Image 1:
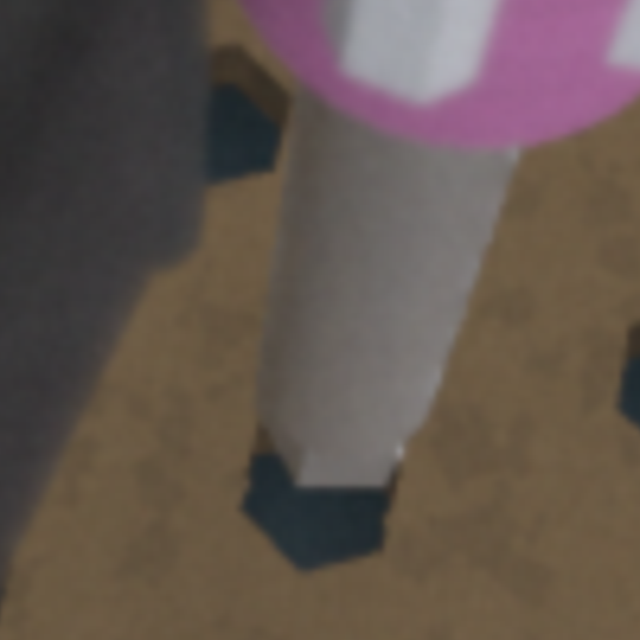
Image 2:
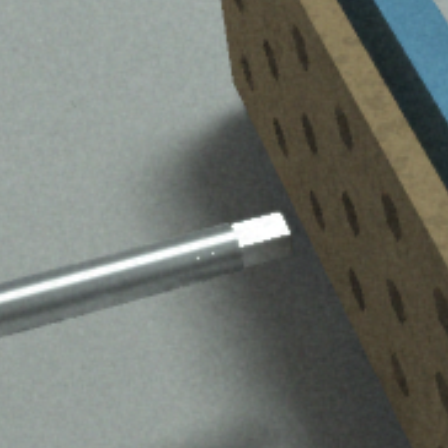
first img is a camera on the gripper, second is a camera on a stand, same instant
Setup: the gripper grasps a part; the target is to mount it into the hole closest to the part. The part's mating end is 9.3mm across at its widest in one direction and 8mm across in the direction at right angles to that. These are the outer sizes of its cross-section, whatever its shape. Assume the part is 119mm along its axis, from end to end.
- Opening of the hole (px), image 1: (320, 485)
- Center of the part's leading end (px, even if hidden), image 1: (337, 406)
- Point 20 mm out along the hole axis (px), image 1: (347, 357)
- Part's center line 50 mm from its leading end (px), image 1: (401, 142)
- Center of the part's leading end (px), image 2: (284, 233)
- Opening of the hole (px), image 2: (350, 213)
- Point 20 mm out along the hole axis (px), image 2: (248, 244)
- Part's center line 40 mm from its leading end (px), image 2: (73, 290)
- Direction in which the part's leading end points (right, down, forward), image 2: [0.90, -0.27, 0.35]
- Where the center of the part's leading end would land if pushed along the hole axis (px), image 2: (350, 213)
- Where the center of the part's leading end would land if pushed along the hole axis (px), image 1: (320, 486)

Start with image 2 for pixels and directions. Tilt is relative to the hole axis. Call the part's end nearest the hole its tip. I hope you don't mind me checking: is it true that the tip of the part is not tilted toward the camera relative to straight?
Yes

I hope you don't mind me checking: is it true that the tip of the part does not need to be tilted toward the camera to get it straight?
No

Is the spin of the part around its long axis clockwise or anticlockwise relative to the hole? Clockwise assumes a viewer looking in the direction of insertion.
Clockwise

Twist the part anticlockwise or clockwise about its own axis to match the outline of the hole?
Anticlockwise

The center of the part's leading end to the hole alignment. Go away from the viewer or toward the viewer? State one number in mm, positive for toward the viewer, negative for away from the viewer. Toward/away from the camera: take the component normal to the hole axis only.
0.0

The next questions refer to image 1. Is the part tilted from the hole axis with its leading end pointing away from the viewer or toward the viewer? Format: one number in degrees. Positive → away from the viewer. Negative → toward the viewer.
7
